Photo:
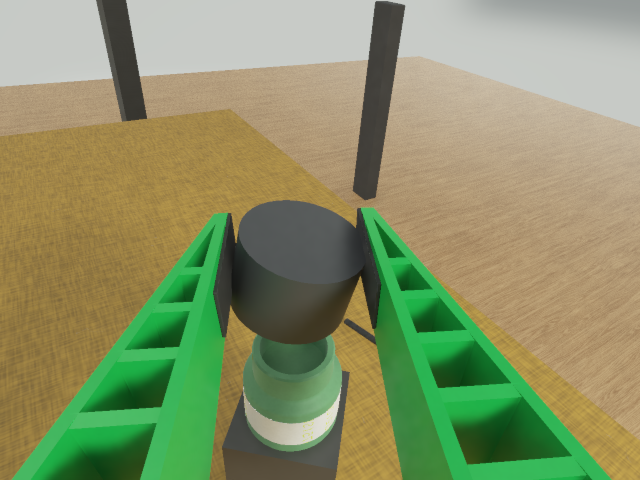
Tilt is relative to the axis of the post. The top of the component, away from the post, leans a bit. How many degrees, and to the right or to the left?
10° to the right

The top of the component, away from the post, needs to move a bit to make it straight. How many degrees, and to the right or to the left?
10° to the left

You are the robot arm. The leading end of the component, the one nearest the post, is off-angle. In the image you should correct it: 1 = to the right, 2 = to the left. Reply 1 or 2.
1

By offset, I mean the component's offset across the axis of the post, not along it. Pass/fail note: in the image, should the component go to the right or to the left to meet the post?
To the right

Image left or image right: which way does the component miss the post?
Image left

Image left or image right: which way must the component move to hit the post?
Image right

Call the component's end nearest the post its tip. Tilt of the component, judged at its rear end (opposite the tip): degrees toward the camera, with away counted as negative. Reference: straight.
3°

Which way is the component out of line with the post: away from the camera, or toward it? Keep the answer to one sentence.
It is out of line toward the camera.
